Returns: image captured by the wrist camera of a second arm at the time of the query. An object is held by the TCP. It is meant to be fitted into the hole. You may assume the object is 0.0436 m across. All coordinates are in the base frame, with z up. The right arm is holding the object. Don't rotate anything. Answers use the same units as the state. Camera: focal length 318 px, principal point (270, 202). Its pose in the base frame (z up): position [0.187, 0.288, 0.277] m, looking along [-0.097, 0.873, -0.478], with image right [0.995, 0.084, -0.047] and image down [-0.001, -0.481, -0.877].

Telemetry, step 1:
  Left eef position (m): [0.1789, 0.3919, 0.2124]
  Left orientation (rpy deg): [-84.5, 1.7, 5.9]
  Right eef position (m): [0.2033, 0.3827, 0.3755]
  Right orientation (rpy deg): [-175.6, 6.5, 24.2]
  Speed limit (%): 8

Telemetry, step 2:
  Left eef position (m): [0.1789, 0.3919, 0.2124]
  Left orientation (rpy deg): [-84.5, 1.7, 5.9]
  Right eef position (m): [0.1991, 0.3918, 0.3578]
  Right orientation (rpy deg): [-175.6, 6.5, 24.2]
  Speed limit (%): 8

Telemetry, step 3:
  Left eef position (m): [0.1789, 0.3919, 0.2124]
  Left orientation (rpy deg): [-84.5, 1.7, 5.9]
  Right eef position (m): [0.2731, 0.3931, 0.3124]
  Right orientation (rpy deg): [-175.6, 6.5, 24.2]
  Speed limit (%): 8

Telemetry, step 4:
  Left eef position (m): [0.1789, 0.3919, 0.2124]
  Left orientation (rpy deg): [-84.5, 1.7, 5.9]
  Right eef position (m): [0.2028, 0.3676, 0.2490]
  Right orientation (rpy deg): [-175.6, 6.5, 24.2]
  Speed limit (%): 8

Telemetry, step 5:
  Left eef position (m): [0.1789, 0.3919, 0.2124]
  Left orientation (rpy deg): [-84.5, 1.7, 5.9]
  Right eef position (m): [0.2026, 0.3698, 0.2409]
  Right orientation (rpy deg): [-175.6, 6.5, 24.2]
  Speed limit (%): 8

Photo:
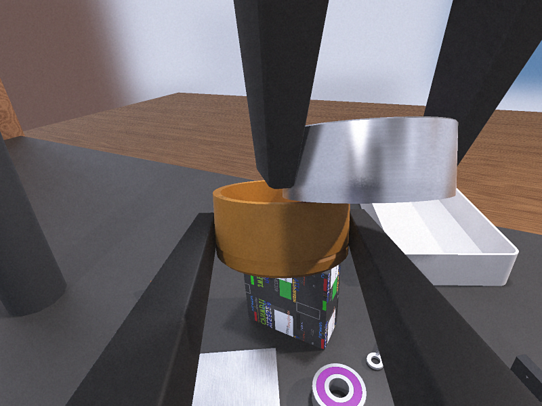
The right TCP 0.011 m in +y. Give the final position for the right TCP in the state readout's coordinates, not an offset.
[0.2026, 0.3808, 0.2409]
